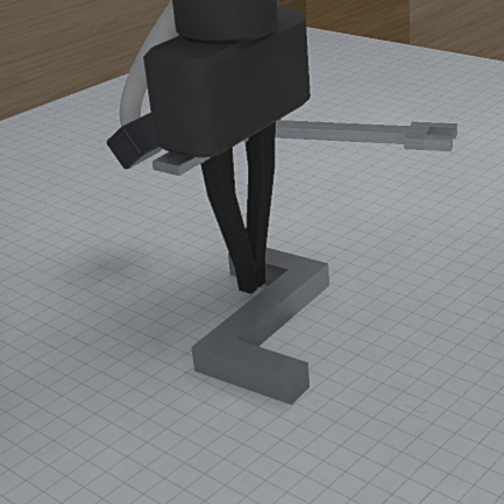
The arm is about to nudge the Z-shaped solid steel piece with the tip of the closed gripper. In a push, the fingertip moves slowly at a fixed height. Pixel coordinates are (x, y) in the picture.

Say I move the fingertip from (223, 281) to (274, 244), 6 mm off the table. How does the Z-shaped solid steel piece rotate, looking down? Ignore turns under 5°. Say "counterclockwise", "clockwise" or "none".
clockwise
